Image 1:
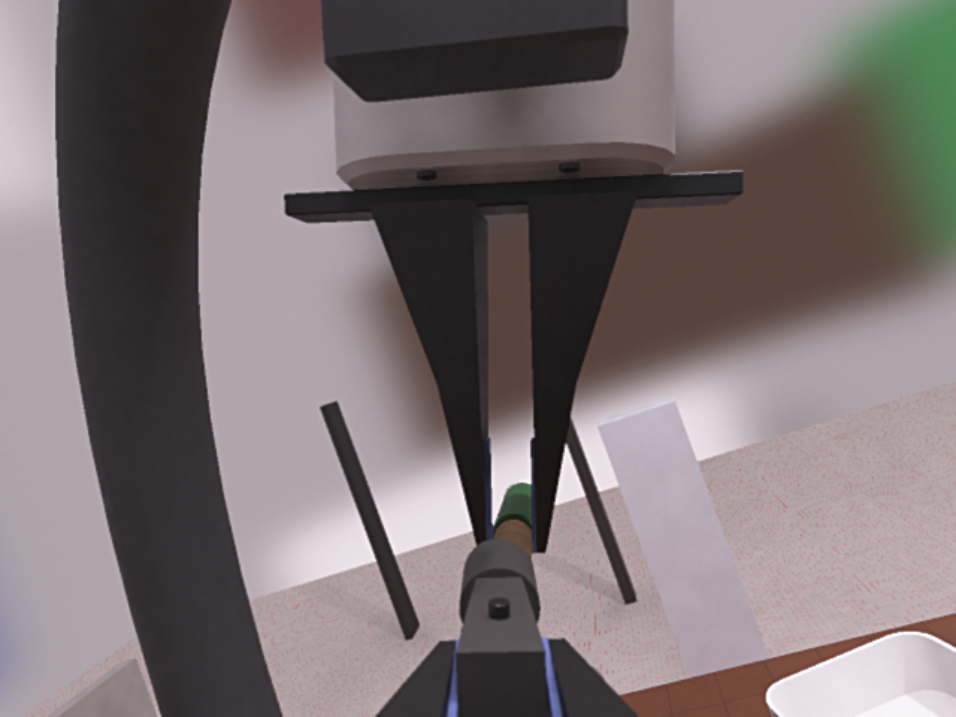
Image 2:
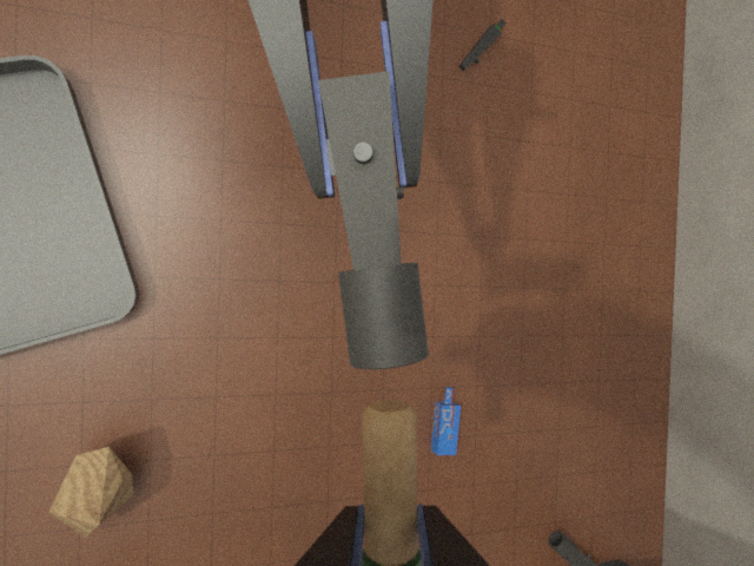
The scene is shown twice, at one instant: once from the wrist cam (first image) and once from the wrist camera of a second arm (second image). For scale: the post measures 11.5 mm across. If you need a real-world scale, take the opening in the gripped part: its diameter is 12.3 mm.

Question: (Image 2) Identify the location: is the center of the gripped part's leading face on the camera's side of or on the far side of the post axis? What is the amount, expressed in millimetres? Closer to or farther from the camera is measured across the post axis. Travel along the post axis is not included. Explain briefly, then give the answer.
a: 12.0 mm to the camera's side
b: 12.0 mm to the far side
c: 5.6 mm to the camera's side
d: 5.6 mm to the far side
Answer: Image 2: leading end at [389, 359], post at [389, 405]
Image 1: leading end at [498, 573], post at [504, 579]
Let g be the gap along the axis, d the offset away from image 2's camera, and s the offset to the right in image 2
s ≈ 0.2 mm
In image 2 it looks 8.9 mm out along the axis: 0.96 g + 0.3 d = 8.9
In image 1 it looks -1.0 mm out along the axis: 0.36 g + 0.9 d + 0.23 s = -1.0
Solving: g = 11.0 mm, d = -5.6 mm
Answer: c
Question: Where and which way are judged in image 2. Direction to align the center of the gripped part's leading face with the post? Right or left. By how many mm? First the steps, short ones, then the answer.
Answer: Leading end at [389, 359], post at [389, 405]
Gap along the axis ≈ 11.1 mm
Pushed straight on, it lands at [390, 414]
Its miss has a component of 1.0 px right
Scale that way ≈ 4.83 px/mm
Offset = 1.0 / 4.83 = 0.2 mm
Answer: left, 0.2 mm
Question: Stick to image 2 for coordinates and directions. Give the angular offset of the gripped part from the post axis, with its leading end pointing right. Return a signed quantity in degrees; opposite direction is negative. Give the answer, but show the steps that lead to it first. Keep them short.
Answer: Leading end at [389, 359]
50 mm back along its center line: [357, 107]
If it were straight, that would be at [385, 105]
The difference has a component of 27.7 px left
At about 5.13 px/mm, that's 27.7 / 5.13 = 5.4 mm
Its rear end leans asin(5.4 / 50) = 6° that way, so its leading end points right
Answer: 6
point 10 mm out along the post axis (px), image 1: [500, 595]
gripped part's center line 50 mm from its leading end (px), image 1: [502, 699]
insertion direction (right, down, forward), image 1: [0.13, -0.03, 0.99]
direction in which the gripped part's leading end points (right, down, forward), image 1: [0.02, -0.03, 1.00]
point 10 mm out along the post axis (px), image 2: [388, 359]
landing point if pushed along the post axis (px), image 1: [503, 556]
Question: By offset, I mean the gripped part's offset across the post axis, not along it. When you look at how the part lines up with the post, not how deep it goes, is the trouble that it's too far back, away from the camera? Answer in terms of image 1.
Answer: No
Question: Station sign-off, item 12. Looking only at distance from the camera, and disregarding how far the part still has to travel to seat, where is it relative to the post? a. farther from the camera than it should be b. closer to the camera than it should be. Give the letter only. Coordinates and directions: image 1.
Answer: b
